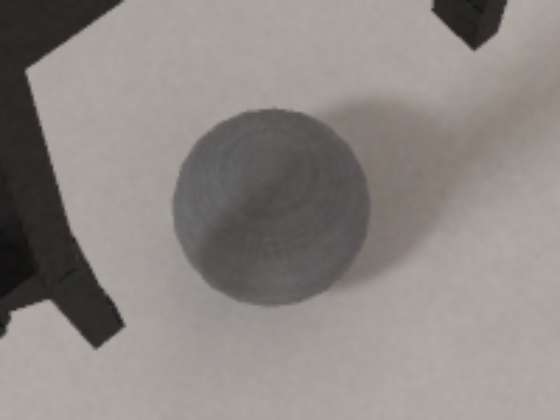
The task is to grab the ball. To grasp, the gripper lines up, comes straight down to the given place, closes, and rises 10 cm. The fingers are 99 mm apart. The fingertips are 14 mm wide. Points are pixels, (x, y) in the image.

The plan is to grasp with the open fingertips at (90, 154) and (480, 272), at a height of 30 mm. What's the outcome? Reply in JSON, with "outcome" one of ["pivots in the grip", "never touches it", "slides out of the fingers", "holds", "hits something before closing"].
{"outcome": "holds"}
